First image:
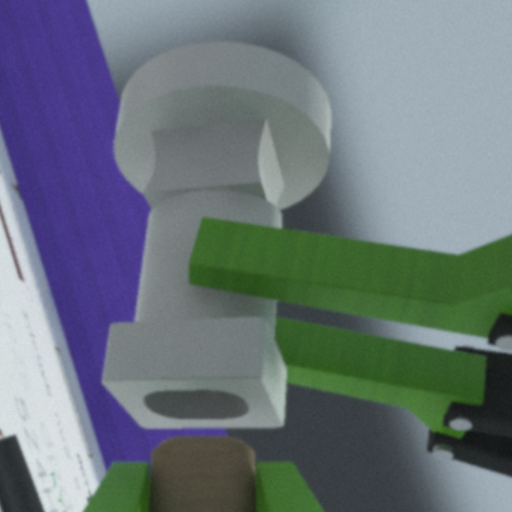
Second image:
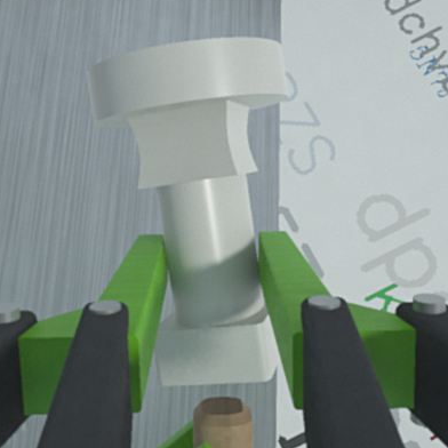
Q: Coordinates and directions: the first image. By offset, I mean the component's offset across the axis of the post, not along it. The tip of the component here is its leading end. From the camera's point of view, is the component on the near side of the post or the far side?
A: The far side.
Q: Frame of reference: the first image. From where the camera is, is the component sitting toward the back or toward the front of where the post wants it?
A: back
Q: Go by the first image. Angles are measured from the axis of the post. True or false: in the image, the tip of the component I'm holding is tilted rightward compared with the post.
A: False
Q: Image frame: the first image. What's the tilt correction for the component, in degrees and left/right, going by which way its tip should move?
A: 5.1° right
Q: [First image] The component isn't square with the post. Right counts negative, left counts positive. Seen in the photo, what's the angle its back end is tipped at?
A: -5.1°
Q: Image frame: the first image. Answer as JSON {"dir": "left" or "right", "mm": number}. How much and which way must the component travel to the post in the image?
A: {"dir": "right", "mm": 1}
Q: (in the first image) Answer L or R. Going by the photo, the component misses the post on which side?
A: L
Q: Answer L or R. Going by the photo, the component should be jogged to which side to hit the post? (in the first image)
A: R
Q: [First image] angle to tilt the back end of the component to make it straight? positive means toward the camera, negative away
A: -6.6°
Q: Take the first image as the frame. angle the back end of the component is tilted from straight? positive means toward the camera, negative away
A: +6.6°
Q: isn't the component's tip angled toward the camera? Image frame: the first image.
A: no
